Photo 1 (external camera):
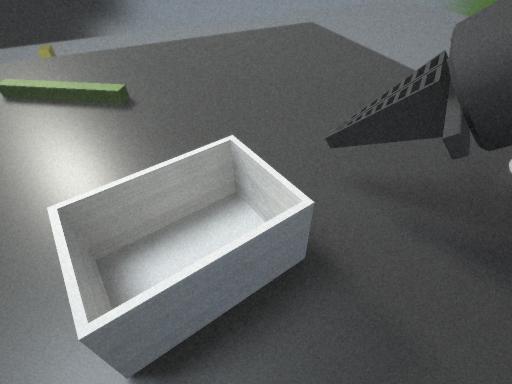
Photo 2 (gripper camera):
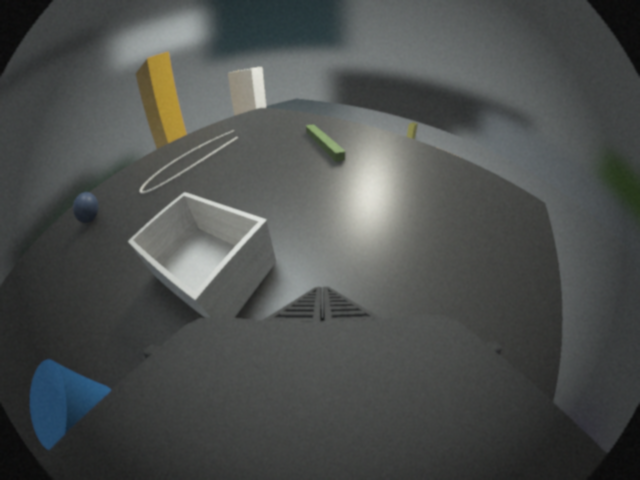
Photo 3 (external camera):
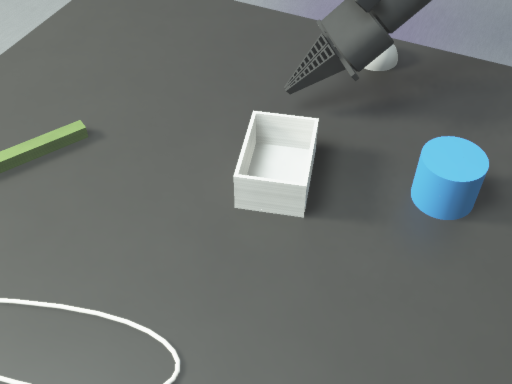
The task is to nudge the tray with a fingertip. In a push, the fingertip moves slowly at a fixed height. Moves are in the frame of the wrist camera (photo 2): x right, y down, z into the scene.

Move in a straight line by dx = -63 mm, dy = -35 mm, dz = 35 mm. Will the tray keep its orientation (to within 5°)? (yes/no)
no

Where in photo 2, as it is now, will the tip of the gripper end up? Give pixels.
[241, 236]

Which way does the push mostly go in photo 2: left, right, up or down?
left

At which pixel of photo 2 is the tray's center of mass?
[200, 255]

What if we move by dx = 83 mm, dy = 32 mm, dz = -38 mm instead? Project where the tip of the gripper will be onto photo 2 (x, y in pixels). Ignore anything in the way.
[469, 353]

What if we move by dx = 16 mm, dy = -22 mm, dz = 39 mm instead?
[343, 253]

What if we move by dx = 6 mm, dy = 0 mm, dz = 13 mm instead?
[331, 288]

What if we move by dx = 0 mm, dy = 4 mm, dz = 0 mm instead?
[322, 299]

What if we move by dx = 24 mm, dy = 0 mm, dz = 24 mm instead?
[355, 285]

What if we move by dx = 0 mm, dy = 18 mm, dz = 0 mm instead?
[322, 321]

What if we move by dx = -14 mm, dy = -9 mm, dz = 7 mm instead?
[299, 277]

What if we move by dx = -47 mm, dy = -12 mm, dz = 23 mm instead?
[257, 267]
